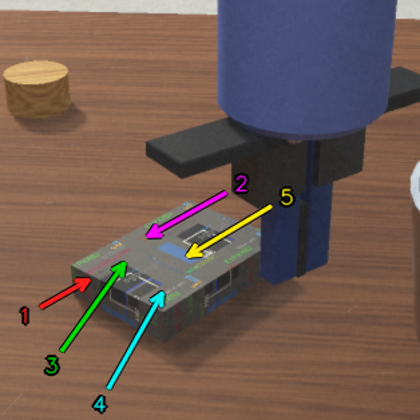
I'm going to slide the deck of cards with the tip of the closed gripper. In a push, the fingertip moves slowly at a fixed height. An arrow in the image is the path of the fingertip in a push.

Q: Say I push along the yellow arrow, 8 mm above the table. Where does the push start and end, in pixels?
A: From [270, 206] to [188, 255]

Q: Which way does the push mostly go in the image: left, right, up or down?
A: left

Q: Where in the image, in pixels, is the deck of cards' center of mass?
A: [177, 265]

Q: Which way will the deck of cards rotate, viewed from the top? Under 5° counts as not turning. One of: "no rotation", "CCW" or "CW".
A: no rotation
